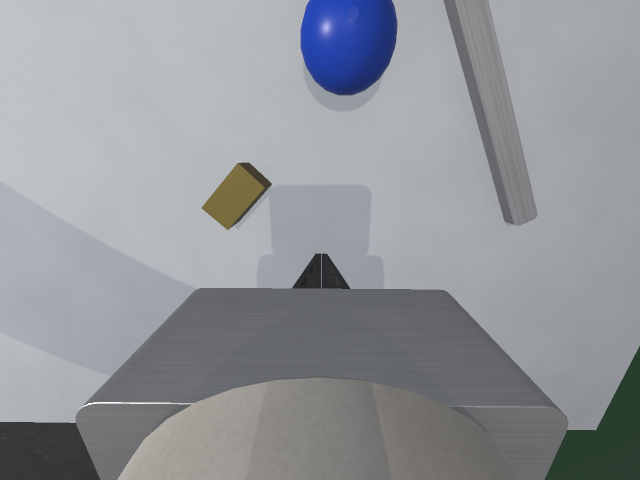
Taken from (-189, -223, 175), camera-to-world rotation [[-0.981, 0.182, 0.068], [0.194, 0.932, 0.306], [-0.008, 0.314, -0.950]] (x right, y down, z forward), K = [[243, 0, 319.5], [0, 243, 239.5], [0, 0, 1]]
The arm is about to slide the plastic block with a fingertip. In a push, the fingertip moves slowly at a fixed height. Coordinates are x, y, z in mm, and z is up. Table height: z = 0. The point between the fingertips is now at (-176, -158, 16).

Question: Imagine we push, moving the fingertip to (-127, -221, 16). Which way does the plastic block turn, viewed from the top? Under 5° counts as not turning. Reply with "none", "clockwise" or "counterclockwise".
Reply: counterclockwise

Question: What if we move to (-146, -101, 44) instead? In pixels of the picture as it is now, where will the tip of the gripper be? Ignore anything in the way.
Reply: (294, 358)

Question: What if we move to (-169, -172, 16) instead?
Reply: (308, 242)

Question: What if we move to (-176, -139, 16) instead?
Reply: (326, 282)

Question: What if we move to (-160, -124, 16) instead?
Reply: (309, 303)

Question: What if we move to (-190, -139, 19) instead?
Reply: (346, 281)

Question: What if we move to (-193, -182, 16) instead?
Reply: (340, 221)
